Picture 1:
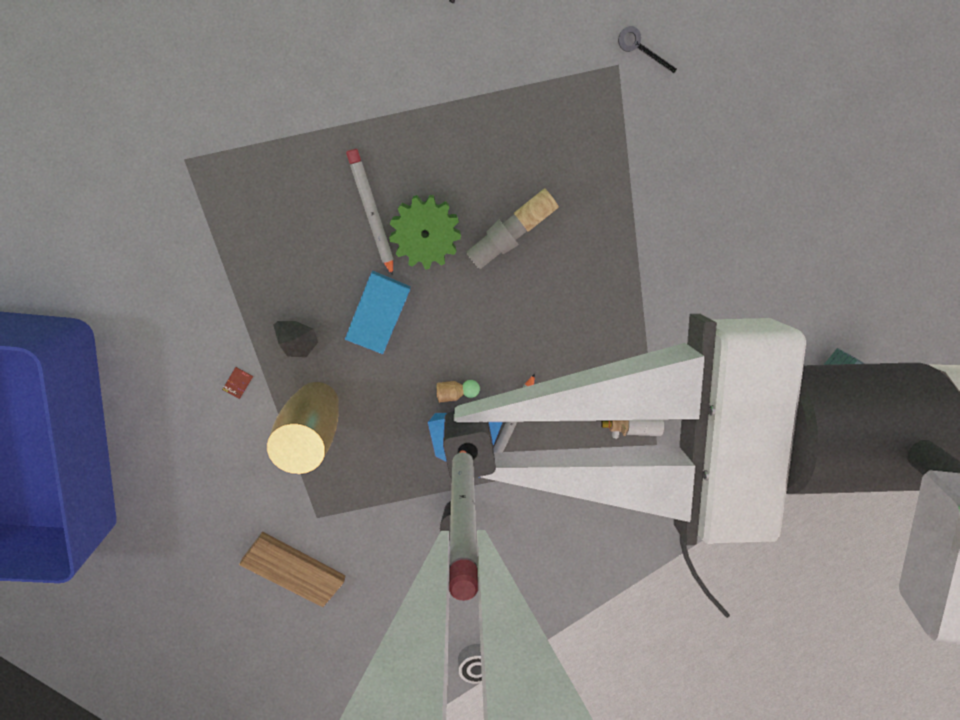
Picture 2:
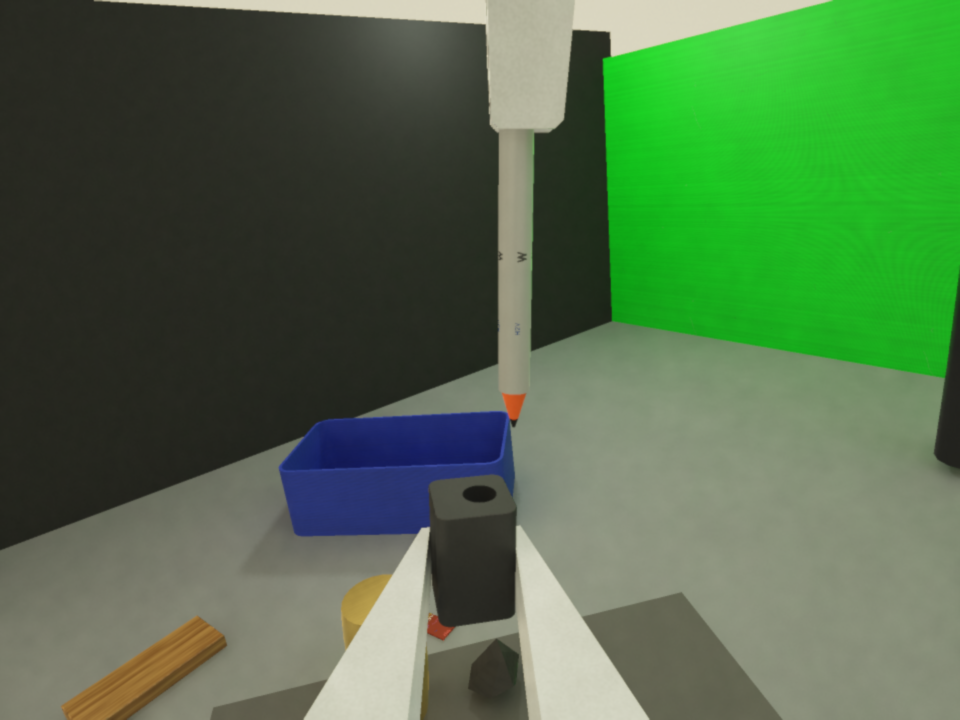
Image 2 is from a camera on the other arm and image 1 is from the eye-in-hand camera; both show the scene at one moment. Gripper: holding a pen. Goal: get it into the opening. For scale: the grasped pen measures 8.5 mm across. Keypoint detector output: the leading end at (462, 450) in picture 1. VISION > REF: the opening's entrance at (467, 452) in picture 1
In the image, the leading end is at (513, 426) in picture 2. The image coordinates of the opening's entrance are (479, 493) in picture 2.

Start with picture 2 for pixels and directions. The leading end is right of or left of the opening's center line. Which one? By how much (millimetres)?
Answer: right, 10 mm
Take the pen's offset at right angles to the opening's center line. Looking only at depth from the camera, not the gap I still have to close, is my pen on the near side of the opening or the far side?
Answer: It's on the far side.
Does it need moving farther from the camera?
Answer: No.
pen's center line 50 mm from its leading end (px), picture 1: (463, 510)
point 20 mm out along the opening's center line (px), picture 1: (468, 471)
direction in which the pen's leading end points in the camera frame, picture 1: [-0.03, -0.27, 0.96]
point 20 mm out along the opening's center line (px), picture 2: (478, 429)
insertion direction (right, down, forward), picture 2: [0.01, 0.96, 0.29]
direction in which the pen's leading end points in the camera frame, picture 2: [0.01, 0.96, 0.29]
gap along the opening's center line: 20 mm
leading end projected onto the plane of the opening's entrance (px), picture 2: (513, 489)
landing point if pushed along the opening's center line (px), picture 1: (462, 433)
